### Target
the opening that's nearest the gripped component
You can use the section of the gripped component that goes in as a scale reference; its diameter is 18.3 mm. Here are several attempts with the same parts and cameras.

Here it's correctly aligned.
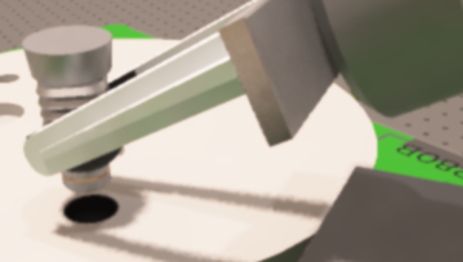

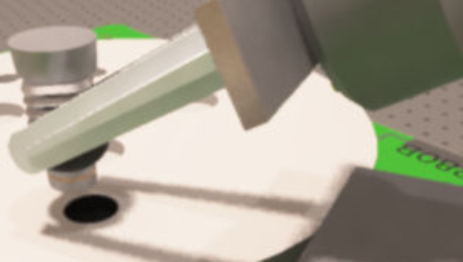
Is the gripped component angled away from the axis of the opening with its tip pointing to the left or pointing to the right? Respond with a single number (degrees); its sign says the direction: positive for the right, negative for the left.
-1
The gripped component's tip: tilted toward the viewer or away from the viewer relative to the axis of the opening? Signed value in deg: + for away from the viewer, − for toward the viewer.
-2
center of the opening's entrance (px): (91, 208)

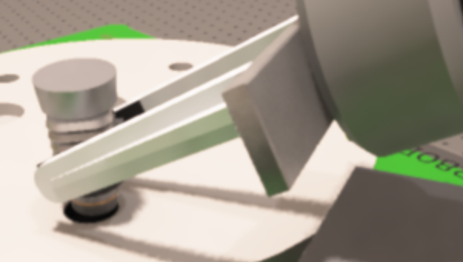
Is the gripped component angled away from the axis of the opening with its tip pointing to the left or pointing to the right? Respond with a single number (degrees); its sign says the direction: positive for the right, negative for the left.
2
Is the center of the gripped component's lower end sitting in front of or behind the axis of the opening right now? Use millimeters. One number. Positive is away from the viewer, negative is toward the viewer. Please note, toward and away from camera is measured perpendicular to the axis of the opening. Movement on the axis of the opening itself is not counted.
3
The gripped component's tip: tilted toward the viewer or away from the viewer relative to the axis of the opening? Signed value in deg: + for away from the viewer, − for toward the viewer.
2
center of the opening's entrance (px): (91, 208)

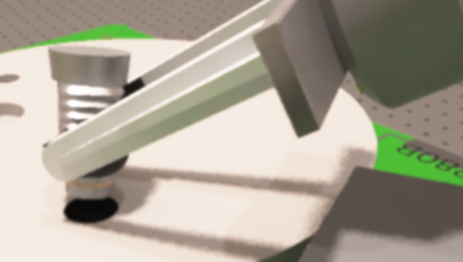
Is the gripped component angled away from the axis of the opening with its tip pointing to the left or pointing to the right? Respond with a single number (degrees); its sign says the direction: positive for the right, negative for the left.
-8
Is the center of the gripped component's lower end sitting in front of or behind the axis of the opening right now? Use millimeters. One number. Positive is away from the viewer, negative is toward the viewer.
4
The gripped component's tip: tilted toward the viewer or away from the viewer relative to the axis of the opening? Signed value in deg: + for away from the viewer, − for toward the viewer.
-11
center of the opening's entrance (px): (91, 208)

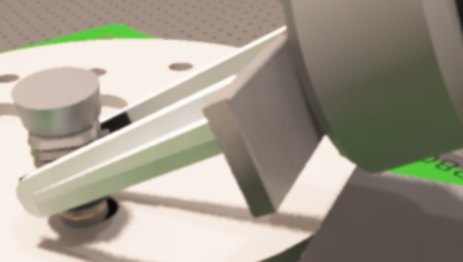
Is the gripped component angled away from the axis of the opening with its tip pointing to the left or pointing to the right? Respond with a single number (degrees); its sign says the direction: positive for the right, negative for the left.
3
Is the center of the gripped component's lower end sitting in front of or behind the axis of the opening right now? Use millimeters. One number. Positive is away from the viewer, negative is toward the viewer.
-5
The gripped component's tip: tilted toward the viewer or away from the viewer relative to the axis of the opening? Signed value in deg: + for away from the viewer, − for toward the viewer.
5
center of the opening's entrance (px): (91, 208)

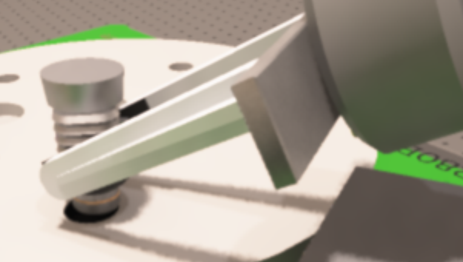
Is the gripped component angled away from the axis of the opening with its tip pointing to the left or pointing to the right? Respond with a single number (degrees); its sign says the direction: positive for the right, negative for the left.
-1
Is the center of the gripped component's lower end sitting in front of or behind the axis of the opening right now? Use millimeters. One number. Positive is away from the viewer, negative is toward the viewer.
2
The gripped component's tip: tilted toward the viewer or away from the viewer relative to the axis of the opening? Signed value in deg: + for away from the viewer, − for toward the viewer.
-2
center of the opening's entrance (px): (91, 208)

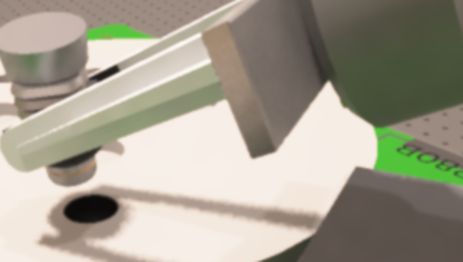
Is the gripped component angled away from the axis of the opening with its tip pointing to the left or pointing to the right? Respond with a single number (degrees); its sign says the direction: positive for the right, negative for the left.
4
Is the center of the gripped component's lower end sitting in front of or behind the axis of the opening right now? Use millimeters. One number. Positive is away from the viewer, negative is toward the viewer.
-3
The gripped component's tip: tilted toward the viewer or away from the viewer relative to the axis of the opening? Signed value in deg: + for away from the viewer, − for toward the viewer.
6
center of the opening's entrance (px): (91, 208)
